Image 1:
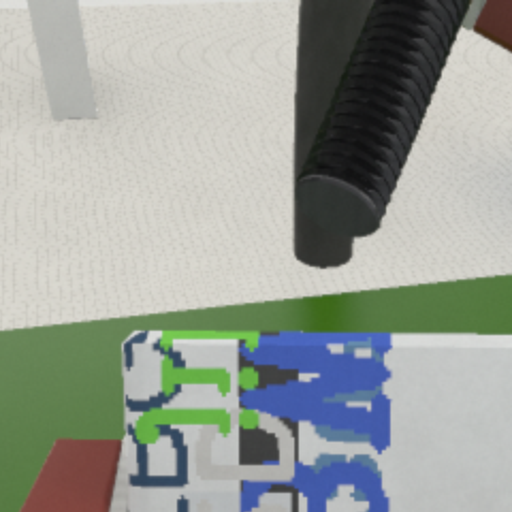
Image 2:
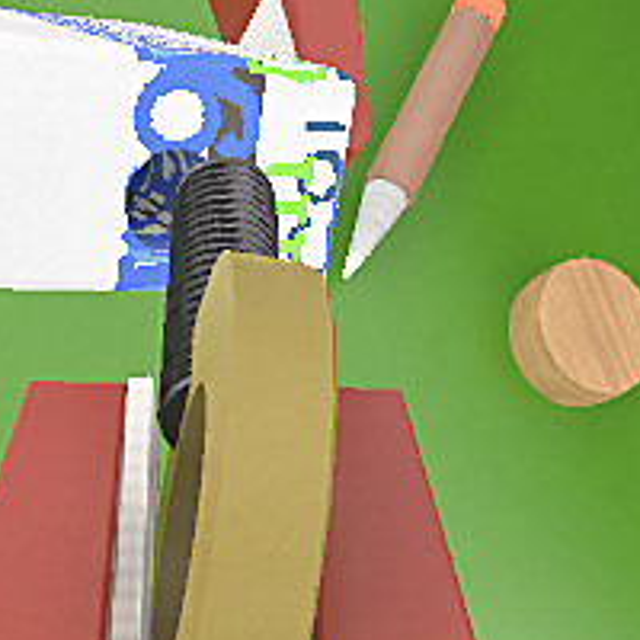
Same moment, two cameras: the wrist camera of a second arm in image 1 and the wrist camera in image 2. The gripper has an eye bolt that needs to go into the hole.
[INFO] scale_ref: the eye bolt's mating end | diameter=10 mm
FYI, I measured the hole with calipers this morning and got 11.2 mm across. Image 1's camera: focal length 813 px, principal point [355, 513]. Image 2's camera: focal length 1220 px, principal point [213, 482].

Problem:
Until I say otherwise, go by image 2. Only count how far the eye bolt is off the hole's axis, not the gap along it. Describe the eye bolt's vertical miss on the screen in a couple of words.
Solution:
Too far up
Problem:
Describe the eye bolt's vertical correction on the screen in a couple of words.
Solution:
Move it down
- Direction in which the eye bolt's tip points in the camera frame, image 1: [-0.35, 0.92, -0.19]
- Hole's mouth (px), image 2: [175, 202]
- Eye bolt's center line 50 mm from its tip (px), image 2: [219, 591]
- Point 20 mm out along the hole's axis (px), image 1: [334, 144]
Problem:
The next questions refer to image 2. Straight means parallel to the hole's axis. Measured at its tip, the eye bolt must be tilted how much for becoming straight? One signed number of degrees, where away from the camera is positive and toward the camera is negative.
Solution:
-12°
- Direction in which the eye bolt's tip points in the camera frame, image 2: [0.01, -0.68, 0.73]
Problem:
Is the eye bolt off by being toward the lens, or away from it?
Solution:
Toward the lens, 1.2 mm.
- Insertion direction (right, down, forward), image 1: [-0.01, 0.98, 0.18]
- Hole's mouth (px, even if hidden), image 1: [333, 336]
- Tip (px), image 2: [225, 200]
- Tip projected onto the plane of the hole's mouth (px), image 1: [335, 336]
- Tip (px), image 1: [336, 210]
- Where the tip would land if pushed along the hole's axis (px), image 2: [176, 176]
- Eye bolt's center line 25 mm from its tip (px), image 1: [415, 18]
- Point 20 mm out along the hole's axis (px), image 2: [254, 246]
